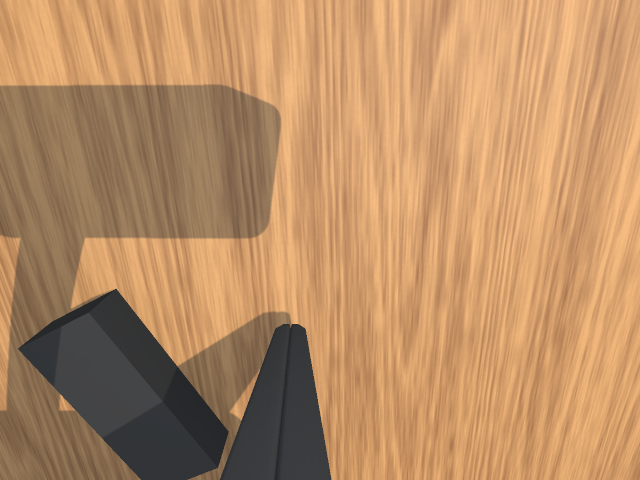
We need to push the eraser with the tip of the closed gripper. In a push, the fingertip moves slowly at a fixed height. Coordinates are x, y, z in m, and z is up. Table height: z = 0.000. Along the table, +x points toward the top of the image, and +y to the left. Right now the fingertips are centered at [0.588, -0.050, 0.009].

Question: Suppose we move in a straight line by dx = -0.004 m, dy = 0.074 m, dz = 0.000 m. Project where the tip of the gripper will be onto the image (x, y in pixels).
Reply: [18, 337]

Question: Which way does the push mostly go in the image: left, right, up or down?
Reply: left

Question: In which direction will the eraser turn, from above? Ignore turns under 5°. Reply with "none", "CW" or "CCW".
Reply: CCW

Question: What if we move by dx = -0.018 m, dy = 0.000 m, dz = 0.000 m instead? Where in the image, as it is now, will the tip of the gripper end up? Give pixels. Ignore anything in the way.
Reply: [292, 382]
